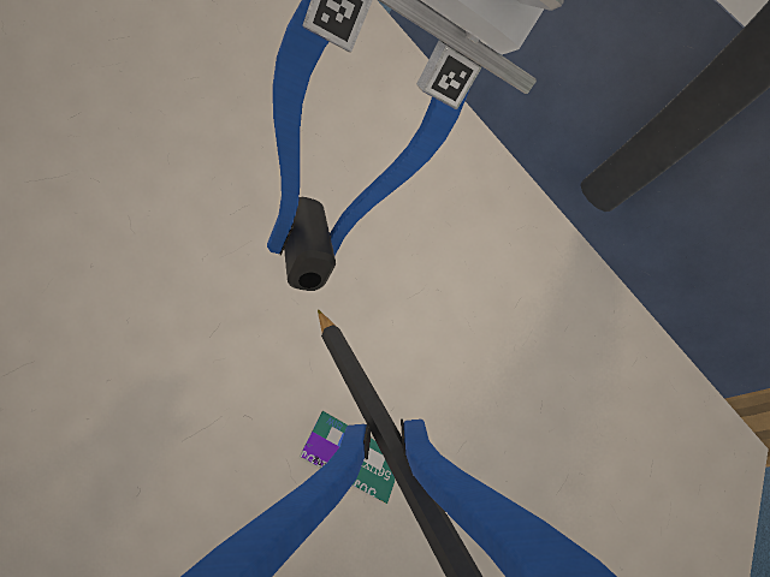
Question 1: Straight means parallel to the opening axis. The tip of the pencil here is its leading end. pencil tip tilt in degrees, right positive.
-13
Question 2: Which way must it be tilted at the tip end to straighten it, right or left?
right
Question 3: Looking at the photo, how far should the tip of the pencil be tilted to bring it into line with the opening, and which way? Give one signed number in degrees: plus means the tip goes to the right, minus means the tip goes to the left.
13°
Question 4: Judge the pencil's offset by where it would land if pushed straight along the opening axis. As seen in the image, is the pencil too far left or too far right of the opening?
Too far right
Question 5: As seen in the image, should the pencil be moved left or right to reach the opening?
Left
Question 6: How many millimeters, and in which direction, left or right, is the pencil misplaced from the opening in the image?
1.4 mm, right
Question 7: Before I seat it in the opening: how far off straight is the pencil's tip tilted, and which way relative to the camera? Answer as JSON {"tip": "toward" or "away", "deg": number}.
{"tip": "away", "deg": 8}
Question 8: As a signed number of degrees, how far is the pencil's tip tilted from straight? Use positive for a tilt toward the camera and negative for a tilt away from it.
-8°
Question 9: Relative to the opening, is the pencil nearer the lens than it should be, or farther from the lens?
Nearer
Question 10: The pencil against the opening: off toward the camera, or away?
toward the camera
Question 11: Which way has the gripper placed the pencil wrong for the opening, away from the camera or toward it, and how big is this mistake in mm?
Toward the camera, 1.5 mm.
